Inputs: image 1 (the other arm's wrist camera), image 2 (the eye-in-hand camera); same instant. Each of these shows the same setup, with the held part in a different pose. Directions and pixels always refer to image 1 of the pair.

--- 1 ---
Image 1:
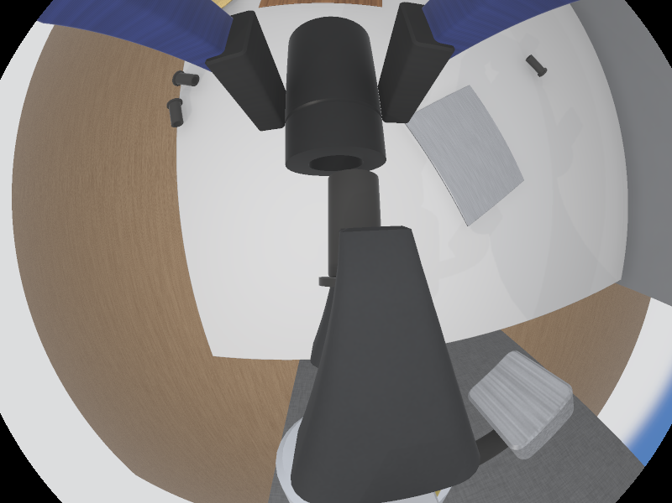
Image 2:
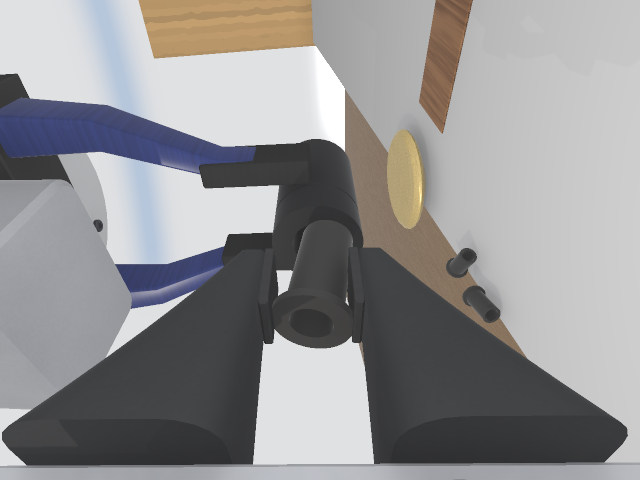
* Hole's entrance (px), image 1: [335, 163]
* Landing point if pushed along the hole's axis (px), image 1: [352, 166]

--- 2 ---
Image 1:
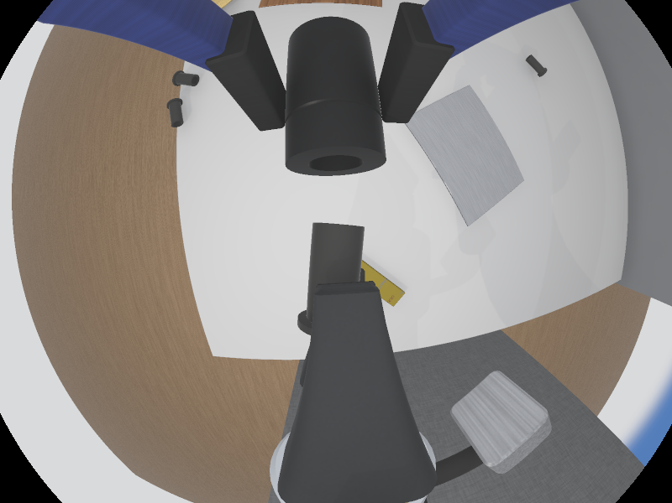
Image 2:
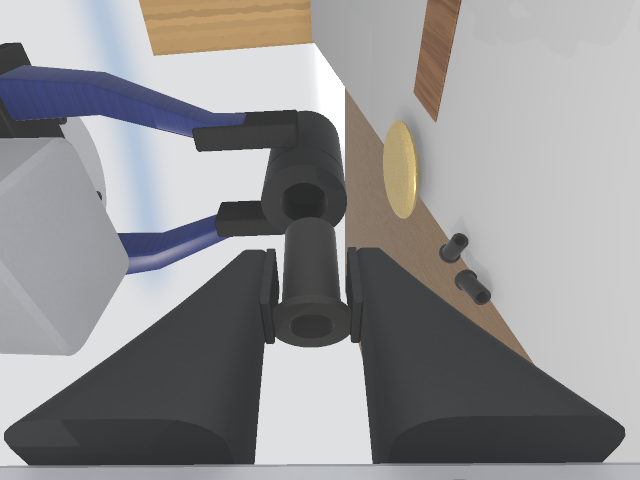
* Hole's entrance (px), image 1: [335, 163]
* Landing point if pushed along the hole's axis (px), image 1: [335, 166]

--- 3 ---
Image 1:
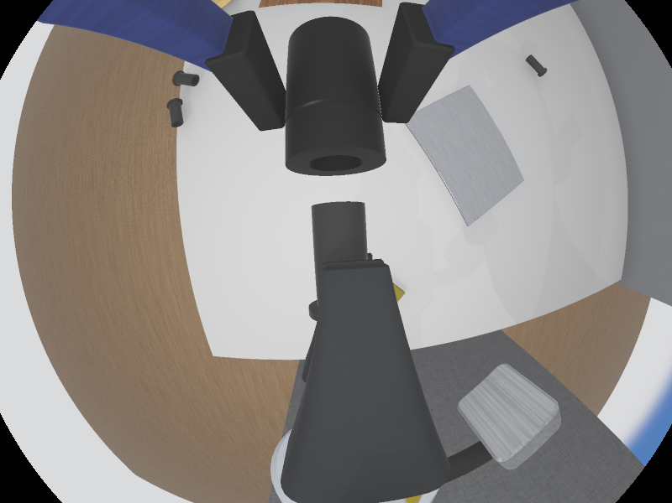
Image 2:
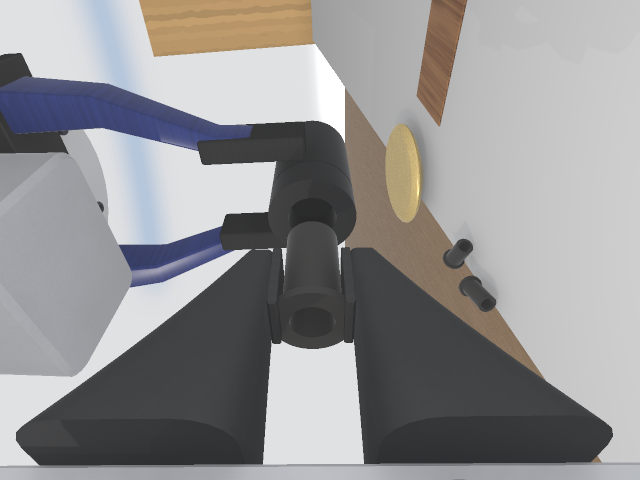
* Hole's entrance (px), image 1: [335, 163]
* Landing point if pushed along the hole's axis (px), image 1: [335, 163]
